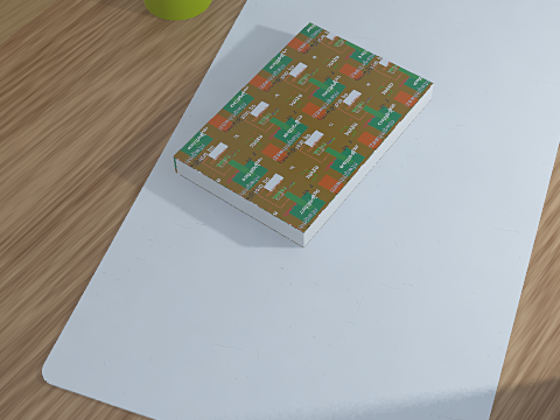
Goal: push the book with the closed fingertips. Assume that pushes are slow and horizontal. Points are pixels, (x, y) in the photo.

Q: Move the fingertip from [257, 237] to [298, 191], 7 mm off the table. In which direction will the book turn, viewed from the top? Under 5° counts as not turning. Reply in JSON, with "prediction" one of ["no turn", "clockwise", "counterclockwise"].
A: {"prediction": "counterclockwise"}
